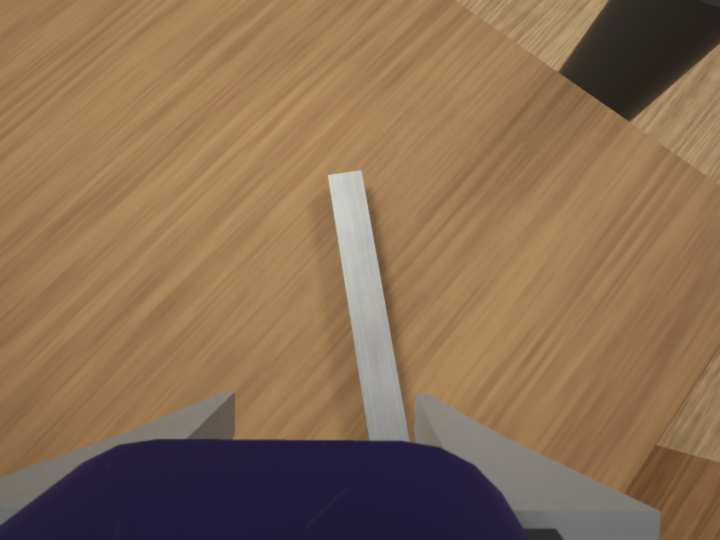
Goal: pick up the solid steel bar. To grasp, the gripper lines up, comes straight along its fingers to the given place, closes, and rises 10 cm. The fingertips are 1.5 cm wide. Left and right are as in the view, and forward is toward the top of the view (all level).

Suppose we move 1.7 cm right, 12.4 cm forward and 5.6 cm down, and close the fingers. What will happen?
The fingers miss it, and close on air.
